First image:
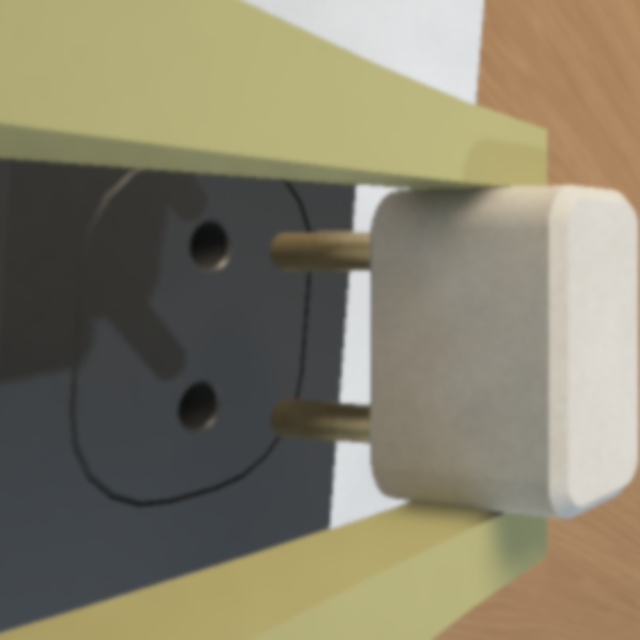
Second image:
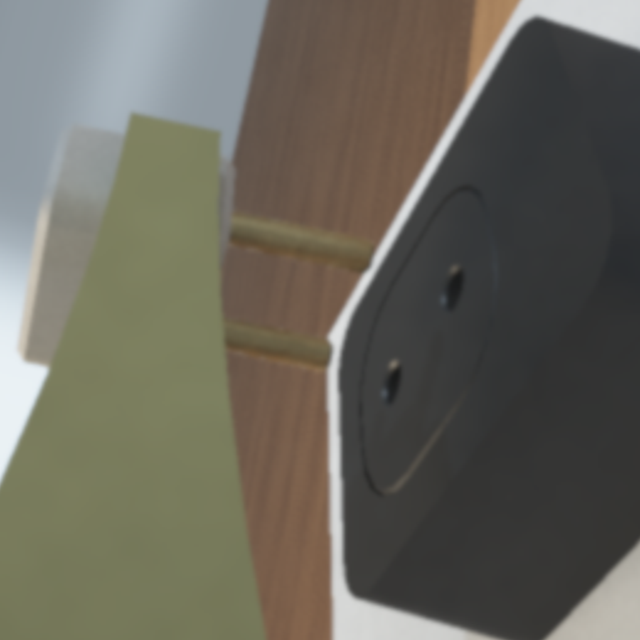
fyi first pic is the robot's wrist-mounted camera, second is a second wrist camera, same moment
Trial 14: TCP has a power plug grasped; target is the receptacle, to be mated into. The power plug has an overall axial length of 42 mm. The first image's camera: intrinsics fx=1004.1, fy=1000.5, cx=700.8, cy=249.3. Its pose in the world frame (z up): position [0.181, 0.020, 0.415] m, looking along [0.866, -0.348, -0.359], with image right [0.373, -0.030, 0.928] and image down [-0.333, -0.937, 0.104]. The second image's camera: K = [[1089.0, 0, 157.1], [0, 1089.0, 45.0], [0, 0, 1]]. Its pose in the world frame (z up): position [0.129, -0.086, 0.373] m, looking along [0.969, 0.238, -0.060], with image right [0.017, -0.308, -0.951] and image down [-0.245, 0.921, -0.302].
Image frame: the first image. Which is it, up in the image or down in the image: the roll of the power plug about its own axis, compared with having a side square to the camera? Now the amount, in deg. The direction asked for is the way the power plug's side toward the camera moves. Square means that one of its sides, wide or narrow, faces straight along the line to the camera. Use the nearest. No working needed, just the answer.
down, 6°

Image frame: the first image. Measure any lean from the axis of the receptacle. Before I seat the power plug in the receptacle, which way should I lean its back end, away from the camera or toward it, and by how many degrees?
Away from the camera, by 2 degrees.

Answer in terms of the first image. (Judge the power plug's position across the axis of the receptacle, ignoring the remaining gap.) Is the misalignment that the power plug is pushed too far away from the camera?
Yes

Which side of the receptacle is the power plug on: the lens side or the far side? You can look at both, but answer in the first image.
the far side

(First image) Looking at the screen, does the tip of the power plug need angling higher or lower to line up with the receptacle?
Higher

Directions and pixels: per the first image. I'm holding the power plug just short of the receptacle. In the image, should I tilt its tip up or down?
Up
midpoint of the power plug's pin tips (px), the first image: (281, 334)
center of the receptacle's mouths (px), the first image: (206, 326)
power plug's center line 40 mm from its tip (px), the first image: (590, 347)
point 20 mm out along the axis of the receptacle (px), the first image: (343, 349)
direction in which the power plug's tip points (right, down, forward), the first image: [-0.93, 0.00, 0.38]
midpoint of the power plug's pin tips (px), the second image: (349, 308)
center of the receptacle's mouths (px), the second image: (420, 337)
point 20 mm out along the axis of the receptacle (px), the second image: (276, 293)
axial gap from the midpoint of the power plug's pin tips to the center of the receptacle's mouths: 0.010 m
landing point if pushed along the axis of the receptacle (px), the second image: (419, 329)
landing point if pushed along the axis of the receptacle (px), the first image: (216, 323)

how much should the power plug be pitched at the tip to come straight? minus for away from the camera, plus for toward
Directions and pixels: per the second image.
-3°

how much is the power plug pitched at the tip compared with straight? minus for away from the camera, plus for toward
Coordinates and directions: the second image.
+3°
